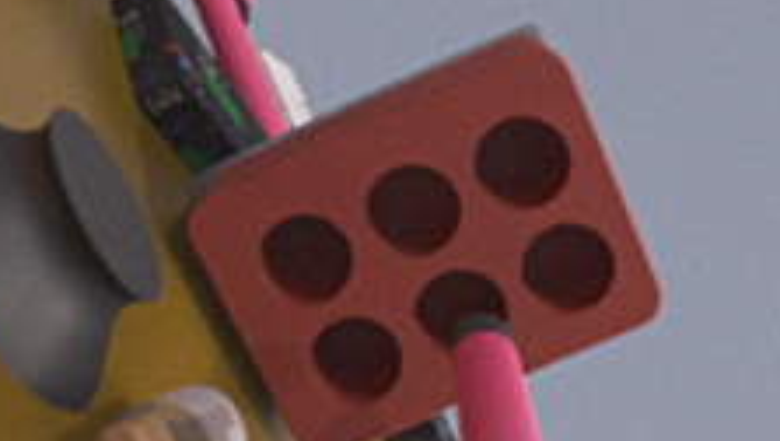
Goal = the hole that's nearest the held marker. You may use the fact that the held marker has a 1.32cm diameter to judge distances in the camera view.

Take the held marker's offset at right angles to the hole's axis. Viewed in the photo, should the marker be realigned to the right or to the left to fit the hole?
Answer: Left
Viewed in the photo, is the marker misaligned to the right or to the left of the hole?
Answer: Right
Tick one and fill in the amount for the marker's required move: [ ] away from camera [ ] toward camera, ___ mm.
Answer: Toward camera, 2.0 mm
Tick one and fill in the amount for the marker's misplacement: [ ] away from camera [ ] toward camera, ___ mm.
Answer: Away from camera, 2.0 mm
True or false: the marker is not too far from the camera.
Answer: False
